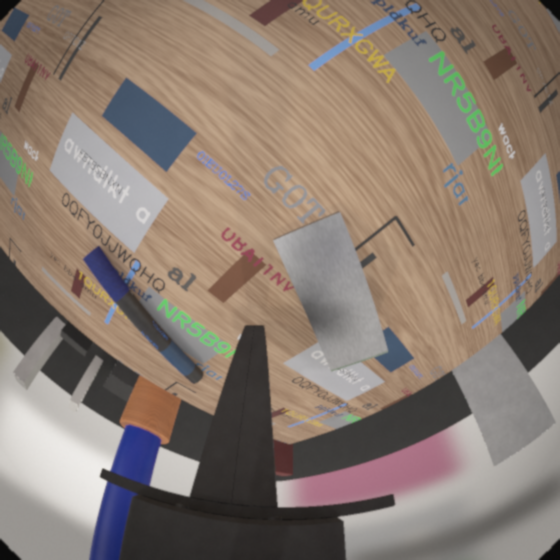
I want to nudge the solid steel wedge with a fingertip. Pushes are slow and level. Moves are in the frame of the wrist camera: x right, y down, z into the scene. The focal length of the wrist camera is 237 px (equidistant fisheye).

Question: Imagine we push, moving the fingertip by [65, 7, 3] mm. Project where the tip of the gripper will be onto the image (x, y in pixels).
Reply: [347, 337]

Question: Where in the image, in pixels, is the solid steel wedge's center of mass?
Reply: [341, 309]

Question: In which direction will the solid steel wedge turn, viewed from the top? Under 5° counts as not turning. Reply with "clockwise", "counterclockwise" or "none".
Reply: counterclockwise
